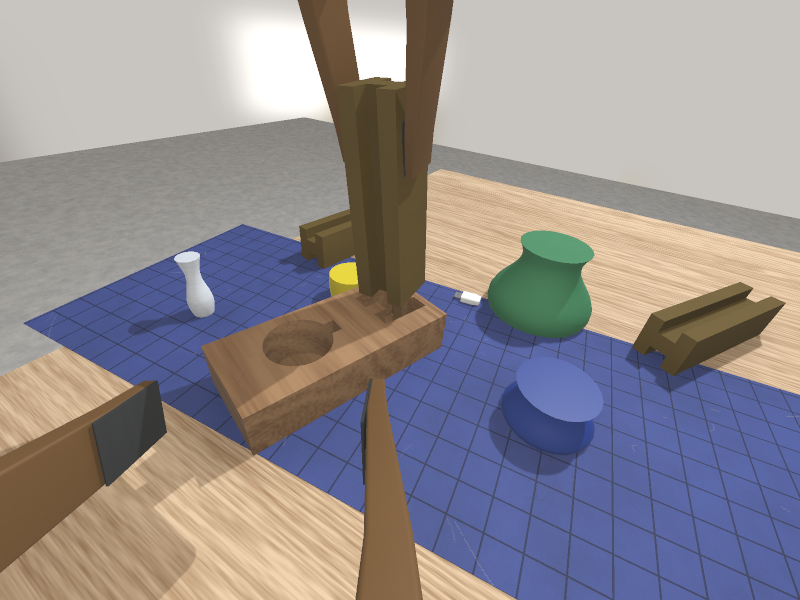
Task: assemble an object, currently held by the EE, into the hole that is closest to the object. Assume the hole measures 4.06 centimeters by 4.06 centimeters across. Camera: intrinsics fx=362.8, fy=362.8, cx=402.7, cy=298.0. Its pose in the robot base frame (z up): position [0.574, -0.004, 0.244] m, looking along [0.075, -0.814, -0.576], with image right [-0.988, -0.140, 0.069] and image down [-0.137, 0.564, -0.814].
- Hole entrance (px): (390, 301)
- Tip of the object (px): (392, 287)
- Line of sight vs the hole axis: 54.1°
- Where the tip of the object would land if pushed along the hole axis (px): (391, 300)
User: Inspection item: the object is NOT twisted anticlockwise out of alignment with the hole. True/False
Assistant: False
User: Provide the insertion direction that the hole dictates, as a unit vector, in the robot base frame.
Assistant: [0.00, 0.00, -1.00]
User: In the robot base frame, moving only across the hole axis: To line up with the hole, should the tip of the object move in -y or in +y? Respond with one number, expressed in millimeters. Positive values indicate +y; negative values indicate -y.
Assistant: 1
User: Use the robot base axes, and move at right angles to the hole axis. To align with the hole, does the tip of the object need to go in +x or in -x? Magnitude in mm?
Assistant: +x, 1 mm
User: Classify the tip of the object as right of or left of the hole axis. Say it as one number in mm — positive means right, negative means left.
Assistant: 1
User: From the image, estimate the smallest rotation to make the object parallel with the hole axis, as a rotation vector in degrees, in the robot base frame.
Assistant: [3, -4, 0]
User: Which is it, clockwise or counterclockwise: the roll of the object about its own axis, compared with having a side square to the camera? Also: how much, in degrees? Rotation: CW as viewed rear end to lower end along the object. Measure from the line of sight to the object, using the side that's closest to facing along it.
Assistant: Clockwise, 33.4°
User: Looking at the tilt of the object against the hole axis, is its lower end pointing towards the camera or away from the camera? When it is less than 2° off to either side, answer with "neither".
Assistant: Away
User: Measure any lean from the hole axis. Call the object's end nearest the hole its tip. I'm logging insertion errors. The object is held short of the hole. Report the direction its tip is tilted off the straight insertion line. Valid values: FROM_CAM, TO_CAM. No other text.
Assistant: FROM_CAM
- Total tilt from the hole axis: 5.4°
